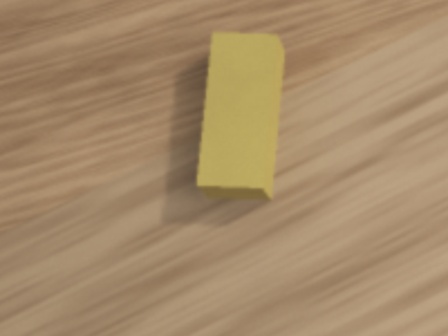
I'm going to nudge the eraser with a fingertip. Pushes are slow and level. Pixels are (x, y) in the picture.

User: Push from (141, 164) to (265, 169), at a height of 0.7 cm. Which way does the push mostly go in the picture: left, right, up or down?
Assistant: right

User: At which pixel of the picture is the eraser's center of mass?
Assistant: (242, 116)

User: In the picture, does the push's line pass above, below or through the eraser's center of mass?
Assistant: Below it

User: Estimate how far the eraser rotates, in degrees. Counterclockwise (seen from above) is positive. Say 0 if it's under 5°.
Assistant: 43
